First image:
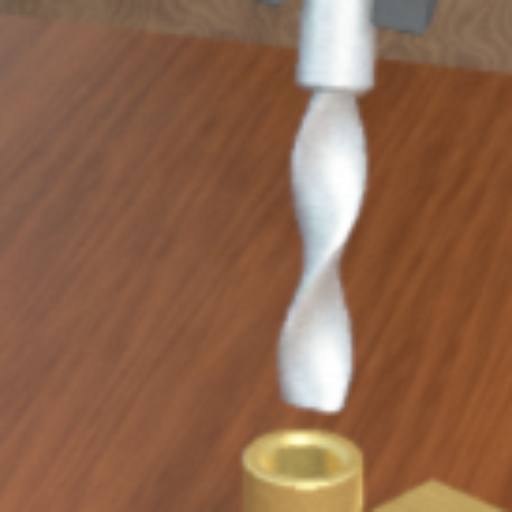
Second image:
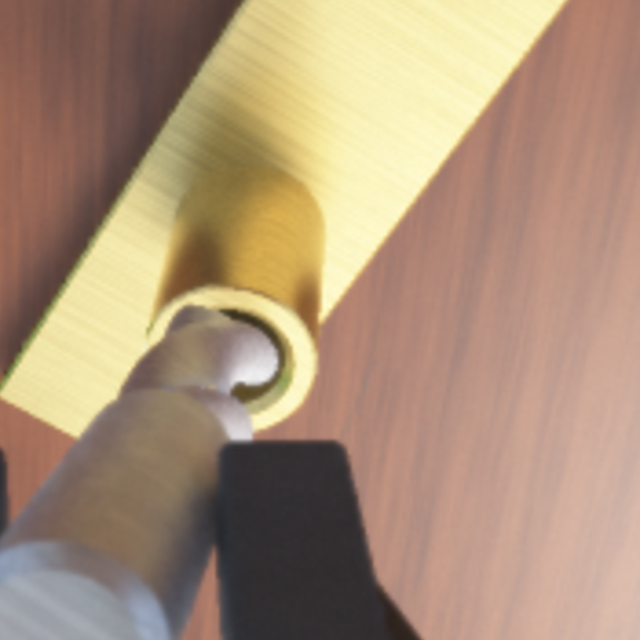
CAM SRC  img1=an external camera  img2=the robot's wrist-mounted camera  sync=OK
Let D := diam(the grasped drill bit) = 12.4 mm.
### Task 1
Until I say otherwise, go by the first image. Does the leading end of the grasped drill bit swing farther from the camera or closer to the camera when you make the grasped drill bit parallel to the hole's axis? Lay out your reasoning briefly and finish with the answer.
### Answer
If it were straight, the grasped drill bit would be seen about 62° from end-on
It's seen about 82° from end-on
Its rear end leans 82 - 62 = 20° farther from the camera, so its leading end points closer to the camera
So: Farther
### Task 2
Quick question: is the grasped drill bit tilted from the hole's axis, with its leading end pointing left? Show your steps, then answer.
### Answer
Leading end at (311, 404)
50 mm back along its center line: (333, 102)
If it were straight, that would be at (318, 126)
The difference has a component of 15.1 px right
At about 6.21 px/mm, that's 15.1 / 6.21 = 2.4 mm
Its rear end leans asin(2.4 / 50) = 3° that way, so its leading end points left
So: Yes
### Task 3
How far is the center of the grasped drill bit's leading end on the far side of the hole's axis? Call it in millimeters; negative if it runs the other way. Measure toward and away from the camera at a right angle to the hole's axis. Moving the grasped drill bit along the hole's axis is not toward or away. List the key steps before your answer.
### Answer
The first image: leading end at (311, 404), hole at (303, 456)
The second image: leading end at (223, 344), hole at (228, 363)
Let g be the gap along the axis, d the offset away from the first image's camera, and s the offset to the right in the first image
s ≈ 1.1 mm
In the first image it looks 8.6 mm out along the axis: 0.88 g + 0.48 d = 8.6
In the second image it looks -1.9 mm out along the axis: 0.53 g - 0.81 d - 0.27 s = -1.9
Solving: g = 6.4 mm, d = 6.2 mm
So: 6.2
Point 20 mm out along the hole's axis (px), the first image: (305, 348)
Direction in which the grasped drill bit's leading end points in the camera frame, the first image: [-0.06, 0.98, 0.17]
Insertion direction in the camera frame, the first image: [0.01, 0.87, 0.50]
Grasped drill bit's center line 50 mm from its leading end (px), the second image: (161, 457)
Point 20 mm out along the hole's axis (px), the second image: (212, 463)
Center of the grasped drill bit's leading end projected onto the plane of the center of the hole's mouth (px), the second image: (228, 314)
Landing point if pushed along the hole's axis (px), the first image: (310, 438)
